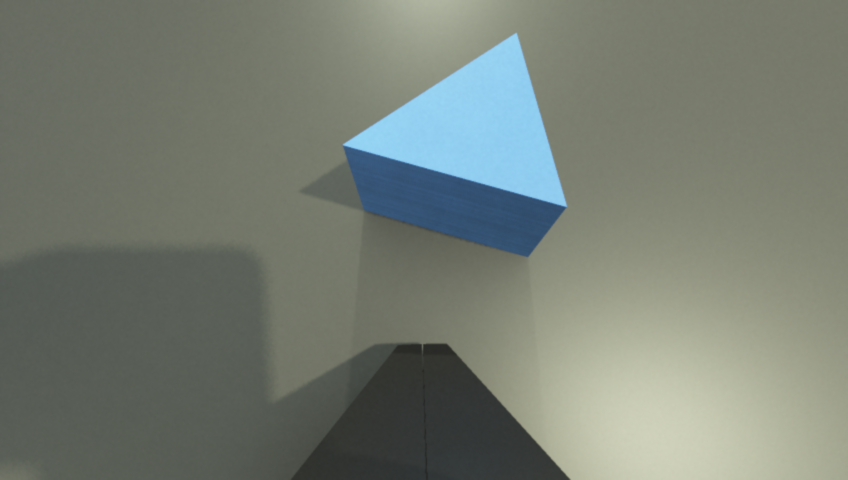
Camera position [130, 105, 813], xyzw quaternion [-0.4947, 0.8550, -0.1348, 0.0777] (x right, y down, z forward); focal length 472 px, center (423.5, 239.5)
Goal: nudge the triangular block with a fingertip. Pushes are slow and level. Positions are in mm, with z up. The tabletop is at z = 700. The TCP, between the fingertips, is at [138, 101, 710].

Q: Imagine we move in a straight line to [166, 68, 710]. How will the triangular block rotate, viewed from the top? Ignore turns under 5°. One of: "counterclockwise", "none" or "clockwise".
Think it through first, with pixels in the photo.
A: The push goes from [422, 350] to [483, 174].
In the photo, it goes mostly up.
The center of mass is at [467, 164]. Projected to the push's height, it's at [465, 177].
The push's line passes right of the center of mass.
Pushing up, right of the center of mass, turns it counterclockwise.
Answer: counterclockwise

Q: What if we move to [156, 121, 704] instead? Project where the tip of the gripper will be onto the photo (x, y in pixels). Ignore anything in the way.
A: [308, 326]

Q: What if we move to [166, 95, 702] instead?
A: [385, 238]

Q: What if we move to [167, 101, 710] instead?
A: [359, 238]

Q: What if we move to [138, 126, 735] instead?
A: [281, 419]
